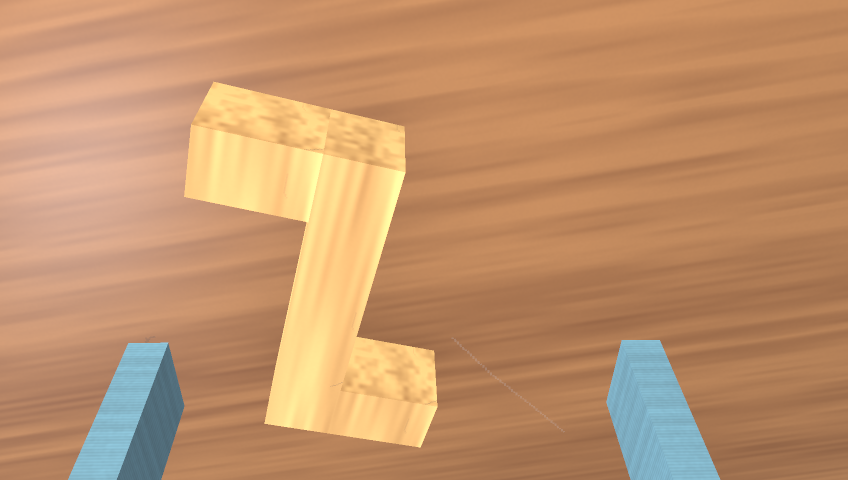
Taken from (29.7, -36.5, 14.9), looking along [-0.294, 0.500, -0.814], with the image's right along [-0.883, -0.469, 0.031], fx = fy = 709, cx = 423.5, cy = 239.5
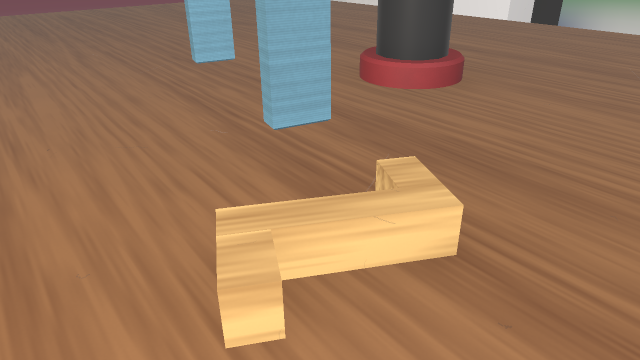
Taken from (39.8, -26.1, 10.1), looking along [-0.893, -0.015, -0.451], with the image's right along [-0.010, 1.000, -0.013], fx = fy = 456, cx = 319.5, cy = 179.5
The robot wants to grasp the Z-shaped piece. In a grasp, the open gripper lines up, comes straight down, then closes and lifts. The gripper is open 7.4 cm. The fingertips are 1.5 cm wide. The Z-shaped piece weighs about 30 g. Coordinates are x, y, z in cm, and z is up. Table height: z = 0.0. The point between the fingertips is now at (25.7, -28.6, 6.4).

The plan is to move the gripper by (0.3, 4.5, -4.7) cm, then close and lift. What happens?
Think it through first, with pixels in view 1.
Open fingertips: (158, 345) and (452, 344)
Their height above the table: 1.7 cm
Way in: clear.
The fingers overlap it by 0.4 cm from their tips.
Width at the pads: 2.0 cm
Once gripped, the pads press on it head-on.
Weight: about 30 g
Center of mass: (329, 286), 1.5 cm horizontally from the middle of where it's gripped
The pads can hold that.
Answer: It's held firmly, and lifts cleanly.
